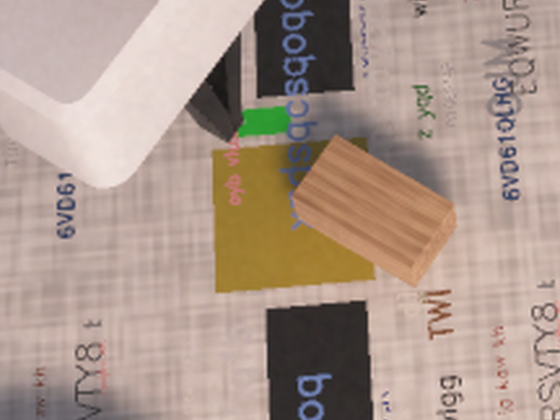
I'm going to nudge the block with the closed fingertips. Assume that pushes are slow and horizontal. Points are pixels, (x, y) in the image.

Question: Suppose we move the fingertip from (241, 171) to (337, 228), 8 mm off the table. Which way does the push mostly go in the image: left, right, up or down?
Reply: right

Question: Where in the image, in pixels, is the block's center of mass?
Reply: (375, 211)

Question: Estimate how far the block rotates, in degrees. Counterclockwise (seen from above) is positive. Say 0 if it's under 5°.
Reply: 11
